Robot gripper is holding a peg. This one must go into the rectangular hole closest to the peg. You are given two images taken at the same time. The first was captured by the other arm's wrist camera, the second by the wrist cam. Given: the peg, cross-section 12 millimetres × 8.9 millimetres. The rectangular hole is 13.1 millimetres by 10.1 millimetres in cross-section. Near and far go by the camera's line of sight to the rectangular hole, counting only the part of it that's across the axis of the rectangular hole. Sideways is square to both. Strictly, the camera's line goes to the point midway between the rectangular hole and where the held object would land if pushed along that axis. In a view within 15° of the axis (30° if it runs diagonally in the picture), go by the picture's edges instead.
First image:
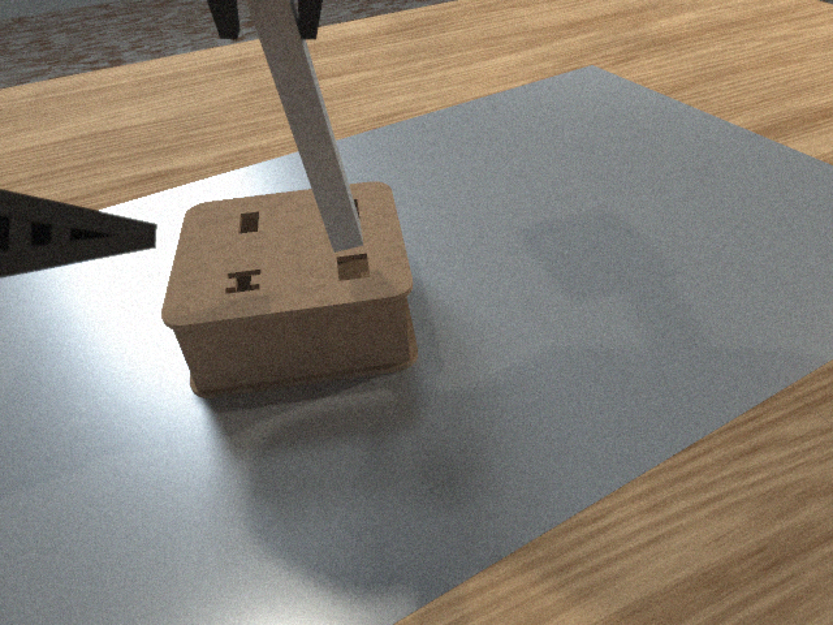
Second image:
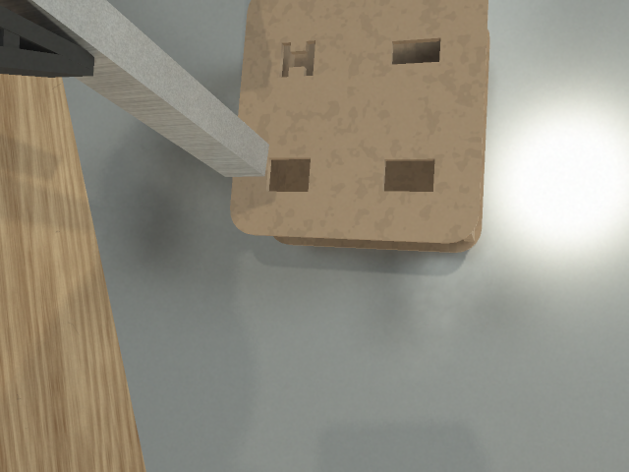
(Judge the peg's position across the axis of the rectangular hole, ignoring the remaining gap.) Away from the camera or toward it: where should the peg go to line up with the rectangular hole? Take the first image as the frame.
Away from it
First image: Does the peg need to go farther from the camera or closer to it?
Farther from the camera, by 5.9 mm.
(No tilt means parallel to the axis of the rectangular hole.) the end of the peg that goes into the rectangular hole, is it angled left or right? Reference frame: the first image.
right
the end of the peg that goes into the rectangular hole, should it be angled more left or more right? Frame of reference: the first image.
left
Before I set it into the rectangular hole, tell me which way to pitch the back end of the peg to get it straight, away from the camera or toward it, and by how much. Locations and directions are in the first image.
Away from the camera by 4°
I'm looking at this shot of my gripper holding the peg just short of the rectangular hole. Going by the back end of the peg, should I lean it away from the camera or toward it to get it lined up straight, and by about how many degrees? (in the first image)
Away from the camera, 4°
